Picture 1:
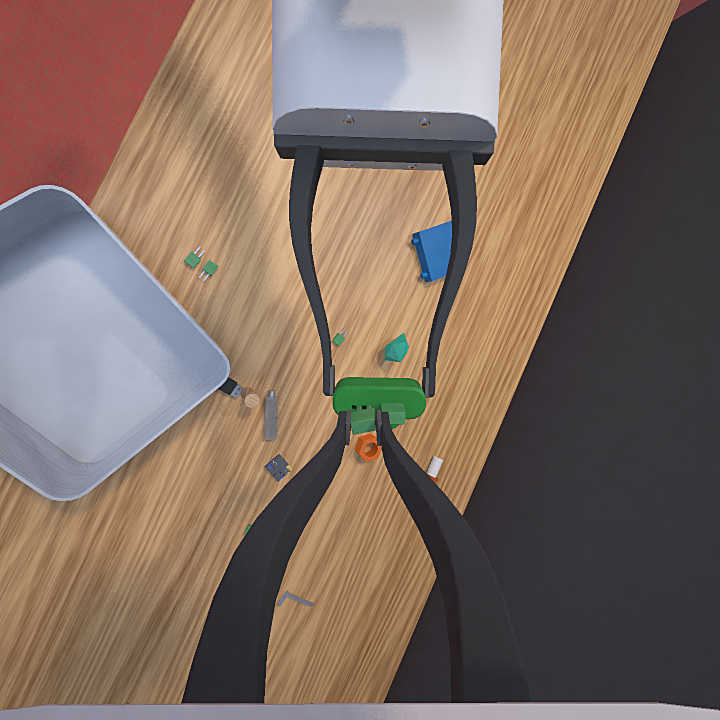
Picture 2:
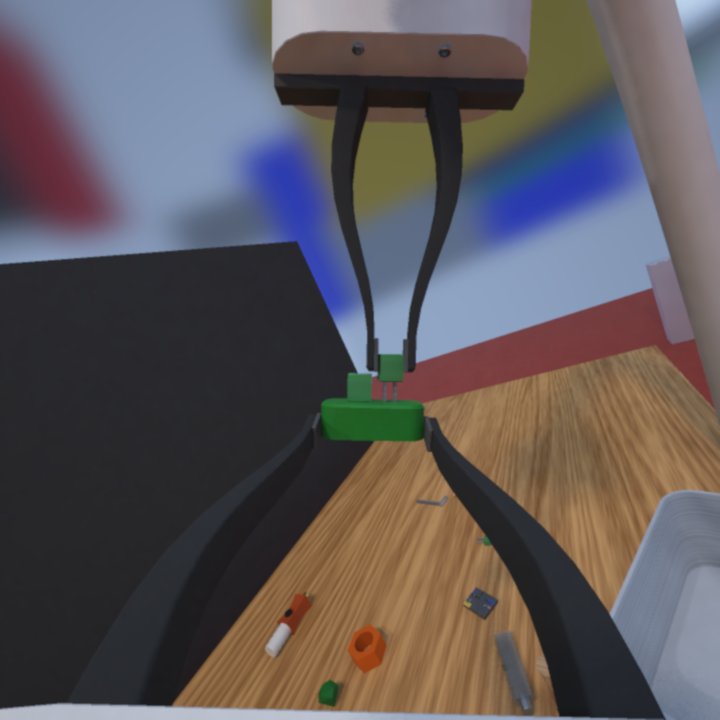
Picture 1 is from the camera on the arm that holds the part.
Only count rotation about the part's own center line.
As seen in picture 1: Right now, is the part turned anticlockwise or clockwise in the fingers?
anticlockwise
